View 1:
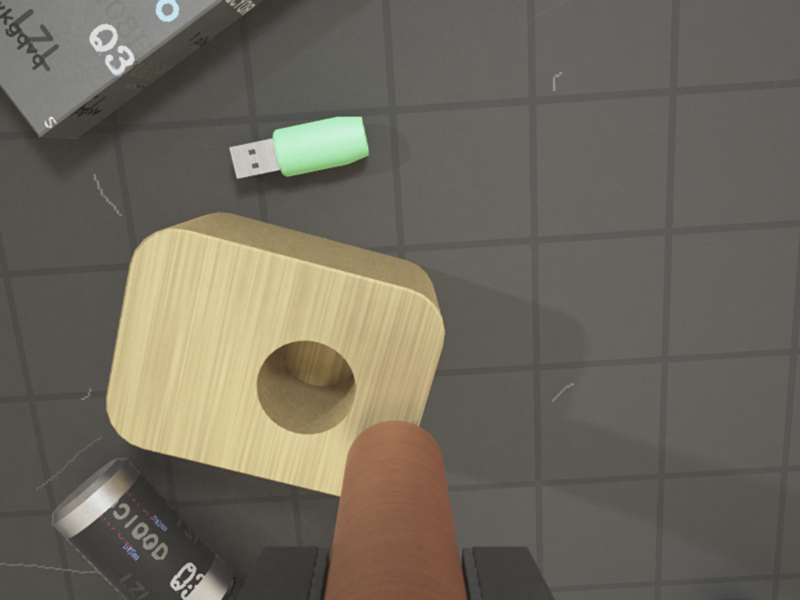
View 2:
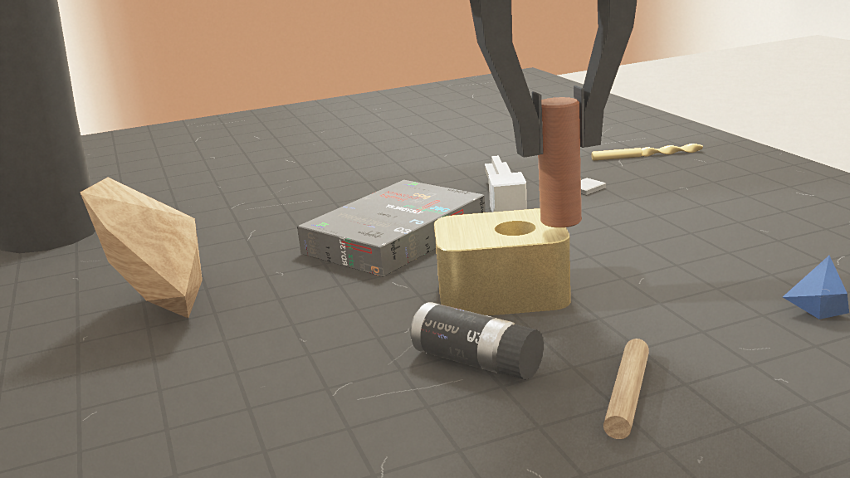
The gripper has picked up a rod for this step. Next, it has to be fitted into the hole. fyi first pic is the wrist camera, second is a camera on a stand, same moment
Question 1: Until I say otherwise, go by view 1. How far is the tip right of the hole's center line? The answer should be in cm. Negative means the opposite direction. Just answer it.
+2.3
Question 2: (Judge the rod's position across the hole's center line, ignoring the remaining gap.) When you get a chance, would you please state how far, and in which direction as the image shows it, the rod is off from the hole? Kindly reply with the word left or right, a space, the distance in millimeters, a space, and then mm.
right 23 mm
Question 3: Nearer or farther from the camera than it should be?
farther
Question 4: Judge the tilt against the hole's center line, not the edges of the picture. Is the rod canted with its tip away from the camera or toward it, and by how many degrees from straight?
Tip away from the camera, 1.7°
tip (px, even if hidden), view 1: (394, 464)
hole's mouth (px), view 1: (306, 388)
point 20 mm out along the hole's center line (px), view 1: (293, 422)
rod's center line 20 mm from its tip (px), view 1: (394, 507)
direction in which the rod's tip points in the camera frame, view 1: [0.00, -0.20, 0.98]
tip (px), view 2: (561, 221)
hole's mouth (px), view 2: (515, 228)
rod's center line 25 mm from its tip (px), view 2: (559, 177)
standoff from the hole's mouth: 0.6 cm
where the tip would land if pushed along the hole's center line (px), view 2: (561, 231)
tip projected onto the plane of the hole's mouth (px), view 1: (394, 453)
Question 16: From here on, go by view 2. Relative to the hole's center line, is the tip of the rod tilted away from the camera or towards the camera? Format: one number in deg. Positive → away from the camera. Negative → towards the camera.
-1.6
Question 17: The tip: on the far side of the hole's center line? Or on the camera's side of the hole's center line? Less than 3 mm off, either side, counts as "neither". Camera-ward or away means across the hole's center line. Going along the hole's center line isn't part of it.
camera's side
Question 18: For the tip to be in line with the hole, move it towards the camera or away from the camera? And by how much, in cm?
0.7 cm away
